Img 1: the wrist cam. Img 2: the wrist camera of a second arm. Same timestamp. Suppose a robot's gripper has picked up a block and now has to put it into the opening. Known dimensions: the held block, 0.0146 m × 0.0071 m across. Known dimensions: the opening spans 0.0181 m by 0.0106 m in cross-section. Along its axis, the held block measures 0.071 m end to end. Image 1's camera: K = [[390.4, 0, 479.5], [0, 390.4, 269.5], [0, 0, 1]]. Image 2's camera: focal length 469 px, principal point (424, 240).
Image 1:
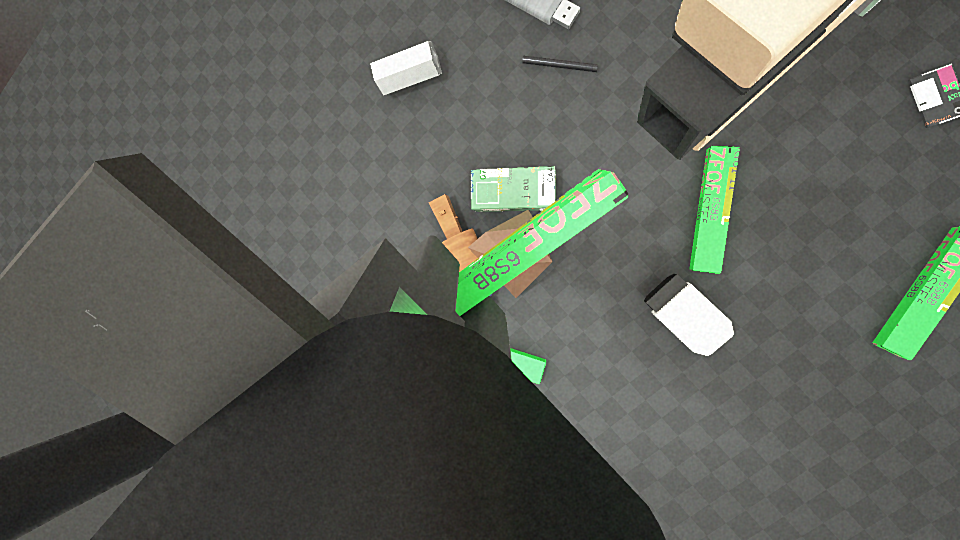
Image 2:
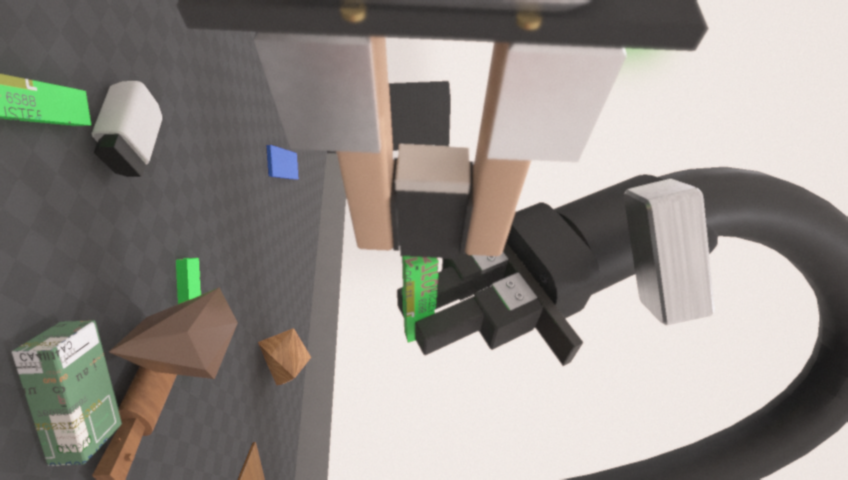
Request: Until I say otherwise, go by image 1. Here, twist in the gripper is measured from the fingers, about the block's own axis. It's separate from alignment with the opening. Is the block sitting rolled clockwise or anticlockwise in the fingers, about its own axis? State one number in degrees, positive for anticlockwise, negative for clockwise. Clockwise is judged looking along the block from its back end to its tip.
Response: 9

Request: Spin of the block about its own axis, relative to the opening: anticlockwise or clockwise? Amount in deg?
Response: 20° clockwise

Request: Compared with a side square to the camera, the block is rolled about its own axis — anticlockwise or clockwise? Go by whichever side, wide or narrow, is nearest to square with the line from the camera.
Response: clockwise

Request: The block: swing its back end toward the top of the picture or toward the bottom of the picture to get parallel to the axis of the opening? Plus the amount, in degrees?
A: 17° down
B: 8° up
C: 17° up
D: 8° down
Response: D

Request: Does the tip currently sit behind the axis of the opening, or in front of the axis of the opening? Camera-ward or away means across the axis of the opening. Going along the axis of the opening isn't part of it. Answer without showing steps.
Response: behind

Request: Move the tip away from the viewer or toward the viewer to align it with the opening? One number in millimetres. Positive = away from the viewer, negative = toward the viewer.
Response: -3.5
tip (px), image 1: (614, 180)
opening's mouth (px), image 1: (663, 126)
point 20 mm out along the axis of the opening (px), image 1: (595, 189)
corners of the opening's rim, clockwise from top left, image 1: (650, 94), (689, 128), (673, 153), (642, 124)
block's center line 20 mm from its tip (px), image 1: (546, 229)
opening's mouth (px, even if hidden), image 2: (429, 241)
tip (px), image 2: (420, 257)
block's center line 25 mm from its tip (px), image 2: (419, 288)
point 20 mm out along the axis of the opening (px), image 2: (428, 265)
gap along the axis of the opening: 15.1 mm
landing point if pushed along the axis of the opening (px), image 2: (420, 239)
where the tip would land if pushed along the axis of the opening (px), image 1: (664, 134)

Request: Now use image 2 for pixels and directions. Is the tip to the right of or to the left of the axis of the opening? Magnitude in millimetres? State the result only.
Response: 3.6 mm left

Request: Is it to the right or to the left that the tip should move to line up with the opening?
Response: right
